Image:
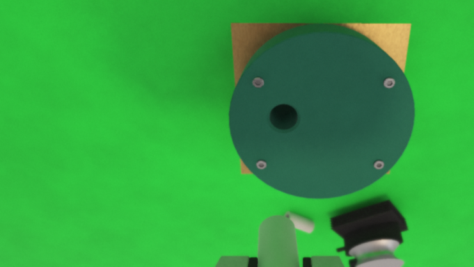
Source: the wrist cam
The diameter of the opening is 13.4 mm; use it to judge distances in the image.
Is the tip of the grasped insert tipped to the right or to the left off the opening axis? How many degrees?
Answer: Left, 4 degrees

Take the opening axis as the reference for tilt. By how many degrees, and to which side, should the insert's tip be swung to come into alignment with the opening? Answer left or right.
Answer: 4 degrees, right

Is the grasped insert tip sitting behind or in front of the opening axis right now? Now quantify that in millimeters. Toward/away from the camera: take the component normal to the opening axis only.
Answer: Behind, 6.1 mm

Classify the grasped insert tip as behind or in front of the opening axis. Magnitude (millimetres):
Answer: Behind, 6.1 mm

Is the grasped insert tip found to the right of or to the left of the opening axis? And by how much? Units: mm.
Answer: 0.0 mm

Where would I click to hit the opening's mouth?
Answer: (283, 118)

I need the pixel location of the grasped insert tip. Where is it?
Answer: (277, 230)

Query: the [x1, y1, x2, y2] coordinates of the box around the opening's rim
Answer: [269, 105, 297, 130]

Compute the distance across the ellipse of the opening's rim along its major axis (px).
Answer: 29 px

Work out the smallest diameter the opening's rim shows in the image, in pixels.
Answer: 26 px

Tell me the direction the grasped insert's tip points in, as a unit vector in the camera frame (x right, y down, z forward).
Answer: [-0.08, -0.29, 0.95]

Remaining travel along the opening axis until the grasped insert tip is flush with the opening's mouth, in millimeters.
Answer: 61.3 mm

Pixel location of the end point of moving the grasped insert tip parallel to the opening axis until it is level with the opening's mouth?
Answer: (282, 129)
